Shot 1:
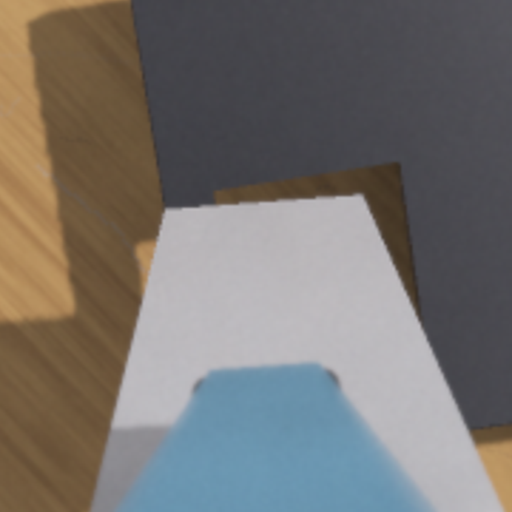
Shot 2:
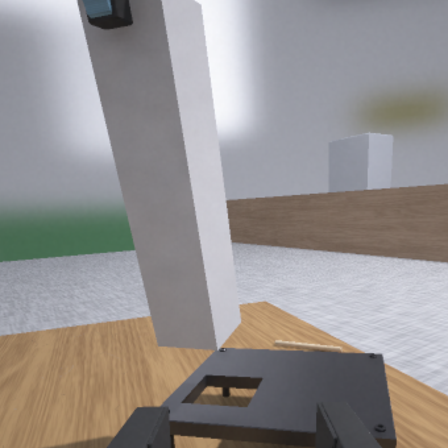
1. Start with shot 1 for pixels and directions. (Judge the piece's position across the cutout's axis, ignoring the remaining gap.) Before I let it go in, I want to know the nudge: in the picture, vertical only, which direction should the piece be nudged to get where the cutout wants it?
Up

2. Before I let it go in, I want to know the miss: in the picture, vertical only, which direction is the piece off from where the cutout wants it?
Down

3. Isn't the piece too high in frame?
No

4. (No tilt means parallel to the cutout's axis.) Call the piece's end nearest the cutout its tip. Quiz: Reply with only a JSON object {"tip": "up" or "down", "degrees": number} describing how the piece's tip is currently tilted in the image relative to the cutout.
{"tip": "up", "degrees": 8.7}

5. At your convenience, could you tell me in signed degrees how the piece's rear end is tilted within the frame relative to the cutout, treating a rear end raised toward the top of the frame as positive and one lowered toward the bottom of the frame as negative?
-8.7°

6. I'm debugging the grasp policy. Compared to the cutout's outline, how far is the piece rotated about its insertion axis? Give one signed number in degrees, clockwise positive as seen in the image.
4.7°

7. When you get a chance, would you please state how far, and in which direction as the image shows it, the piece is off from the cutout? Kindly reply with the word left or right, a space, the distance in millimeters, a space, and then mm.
left 8.5 mm
